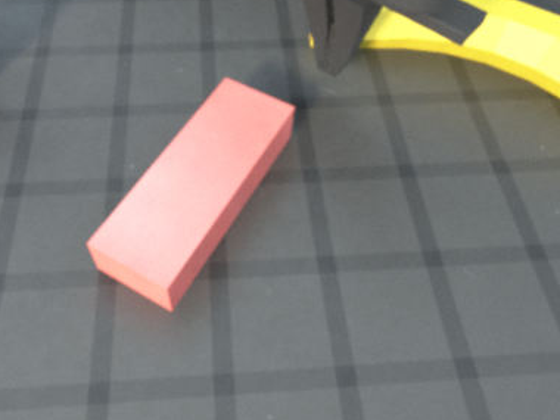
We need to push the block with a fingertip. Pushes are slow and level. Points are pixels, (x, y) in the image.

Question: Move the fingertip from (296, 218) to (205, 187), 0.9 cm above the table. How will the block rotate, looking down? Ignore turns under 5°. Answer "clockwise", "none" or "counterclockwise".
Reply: none
